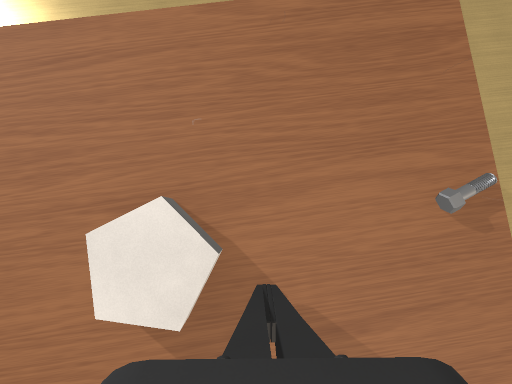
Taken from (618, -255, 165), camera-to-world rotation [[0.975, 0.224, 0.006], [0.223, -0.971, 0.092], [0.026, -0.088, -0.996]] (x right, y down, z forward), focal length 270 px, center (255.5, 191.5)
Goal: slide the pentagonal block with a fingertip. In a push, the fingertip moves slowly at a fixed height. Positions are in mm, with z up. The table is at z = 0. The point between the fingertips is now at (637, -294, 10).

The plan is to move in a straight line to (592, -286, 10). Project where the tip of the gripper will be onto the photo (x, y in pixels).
(191, 260)

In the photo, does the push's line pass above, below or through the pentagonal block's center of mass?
Above it

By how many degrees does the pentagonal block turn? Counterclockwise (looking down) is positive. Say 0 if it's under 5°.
10

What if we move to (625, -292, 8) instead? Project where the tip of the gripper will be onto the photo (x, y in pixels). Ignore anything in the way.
(246, 282)
